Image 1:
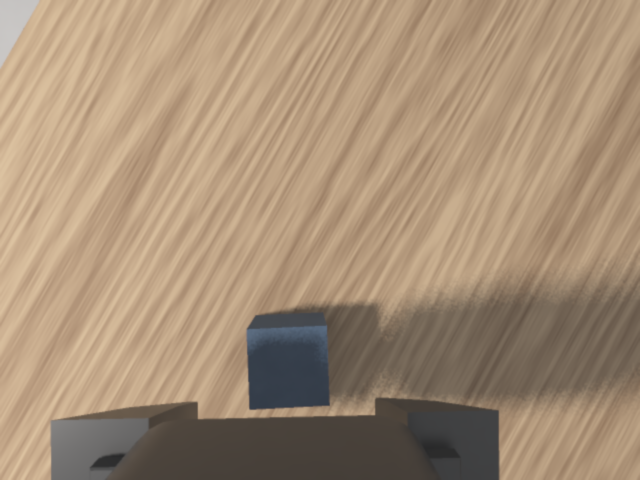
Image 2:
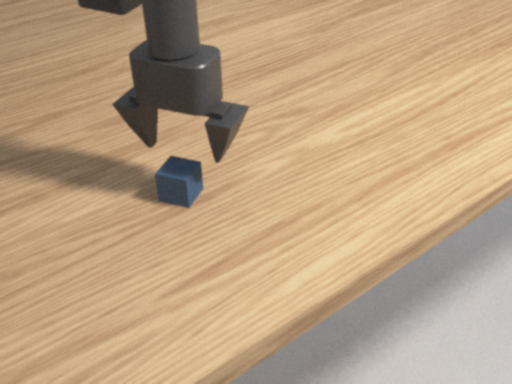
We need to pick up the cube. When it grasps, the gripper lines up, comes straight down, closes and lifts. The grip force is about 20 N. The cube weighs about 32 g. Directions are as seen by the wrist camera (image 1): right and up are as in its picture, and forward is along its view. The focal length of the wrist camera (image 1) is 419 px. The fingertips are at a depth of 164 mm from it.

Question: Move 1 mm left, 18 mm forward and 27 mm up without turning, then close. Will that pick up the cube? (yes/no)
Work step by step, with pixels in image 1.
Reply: Open fingertips: (208, 335) and (368, 333)
Their height above the table: 22 mm
Way in: clear.
The fingers overlap it by 11 mm from their tips.
Width at the pads: 32 mm
Once gripped, the pads press on it head-on.
Weight: about 32 g
Center of mass: (289, 356), 13 mm horizontally from the middle of where it's gripped
The pads can hold that.
Answer: yes

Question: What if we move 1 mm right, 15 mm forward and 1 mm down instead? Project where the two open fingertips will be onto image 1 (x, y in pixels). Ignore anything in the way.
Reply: (210, 402) and (372, 398)
